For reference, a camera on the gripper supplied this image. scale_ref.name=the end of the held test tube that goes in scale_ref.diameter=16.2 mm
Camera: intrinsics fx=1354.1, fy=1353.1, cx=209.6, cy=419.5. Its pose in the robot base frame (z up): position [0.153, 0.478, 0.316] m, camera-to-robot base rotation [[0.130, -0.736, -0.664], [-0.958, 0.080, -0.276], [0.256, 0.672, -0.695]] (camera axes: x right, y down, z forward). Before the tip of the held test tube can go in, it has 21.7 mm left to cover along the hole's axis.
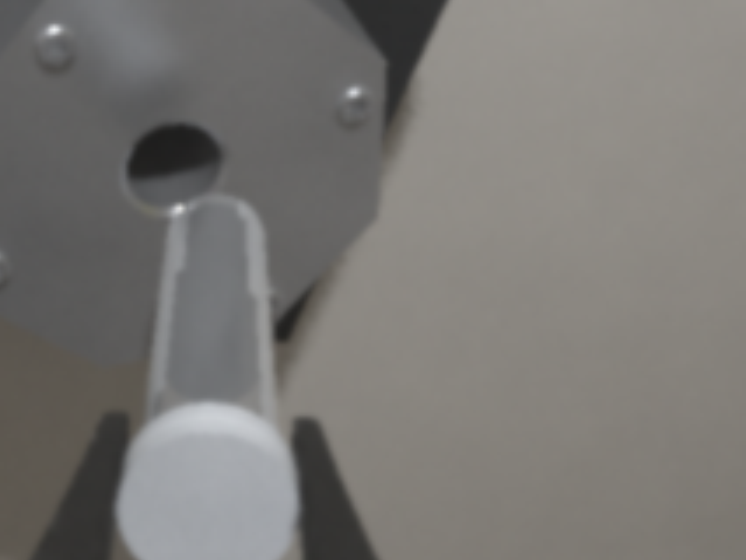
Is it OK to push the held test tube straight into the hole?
Not yet. Swing the held test tube's back end 8 deg to the right and 22 deg away from the viewer, pivoting on its leading end. Move the held test tube 0.0016 m to the left. Then guide it straight in.

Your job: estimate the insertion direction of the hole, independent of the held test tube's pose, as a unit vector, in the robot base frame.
[0.00, 0.00, -1.00]

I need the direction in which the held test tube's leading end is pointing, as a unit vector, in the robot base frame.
[-0.27, -0.30, -0.92]

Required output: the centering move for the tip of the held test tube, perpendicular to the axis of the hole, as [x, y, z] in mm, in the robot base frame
[-0.3, 1.6, 0.0]
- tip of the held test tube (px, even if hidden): (215, 239)
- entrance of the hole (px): (175, 170)
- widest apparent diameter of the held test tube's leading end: 87 px
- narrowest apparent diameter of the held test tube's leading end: 82 px
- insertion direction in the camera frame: [-0.26, -0.67, 0.69]
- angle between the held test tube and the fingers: 0 deg
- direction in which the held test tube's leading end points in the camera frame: [0.01, -0.44, 0.90]
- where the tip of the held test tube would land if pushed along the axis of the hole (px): (184, 168)
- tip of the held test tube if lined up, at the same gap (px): (206, 241)
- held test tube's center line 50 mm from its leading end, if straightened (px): (307, 443)
